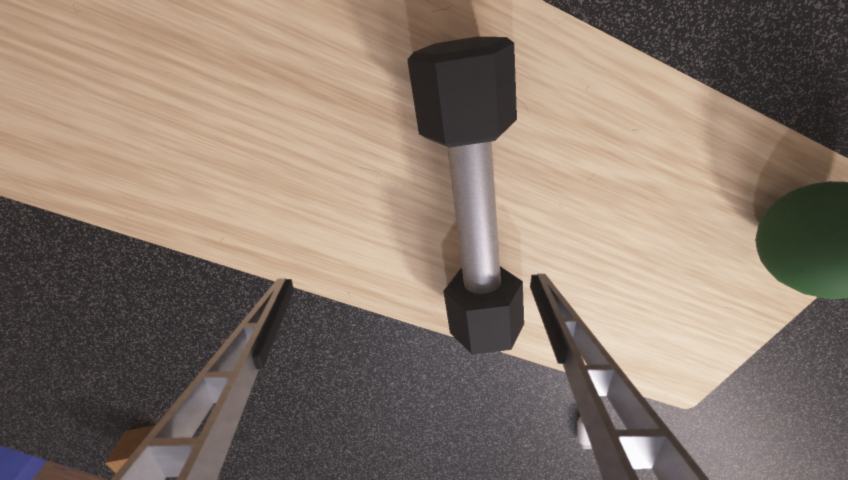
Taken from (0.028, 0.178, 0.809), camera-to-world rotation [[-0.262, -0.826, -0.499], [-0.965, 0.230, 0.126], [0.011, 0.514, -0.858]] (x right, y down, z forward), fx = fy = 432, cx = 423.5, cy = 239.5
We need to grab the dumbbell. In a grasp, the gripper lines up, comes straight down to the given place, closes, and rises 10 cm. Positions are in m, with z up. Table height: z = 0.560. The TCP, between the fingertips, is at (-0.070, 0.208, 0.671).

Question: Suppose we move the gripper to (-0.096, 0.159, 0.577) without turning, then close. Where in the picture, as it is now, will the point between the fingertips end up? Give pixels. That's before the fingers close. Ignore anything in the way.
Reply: (505, 205)

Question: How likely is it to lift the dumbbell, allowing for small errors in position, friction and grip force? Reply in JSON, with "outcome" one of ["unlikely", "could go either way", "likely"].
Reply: {"outcome": "likely"}

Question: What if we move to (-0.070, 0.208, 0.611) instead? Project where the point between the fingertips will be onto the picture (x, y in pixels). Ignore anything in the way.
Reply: (414, 212)

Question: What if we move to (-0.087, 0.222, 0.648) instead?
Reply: (392, 288)

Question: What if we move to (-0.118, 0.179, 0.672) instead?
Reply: (506, 355)

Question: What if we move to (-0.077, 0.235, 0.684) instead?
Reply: (349, 332)

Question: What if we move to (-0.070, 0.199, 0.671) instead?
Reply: (434, 277)

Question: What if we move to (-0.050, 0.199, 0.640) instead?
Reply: (419, 201)

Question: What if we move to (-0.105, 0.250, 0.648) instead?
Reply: (351, 328)

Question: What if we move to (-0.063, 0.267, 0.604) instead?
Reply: (305, 221)
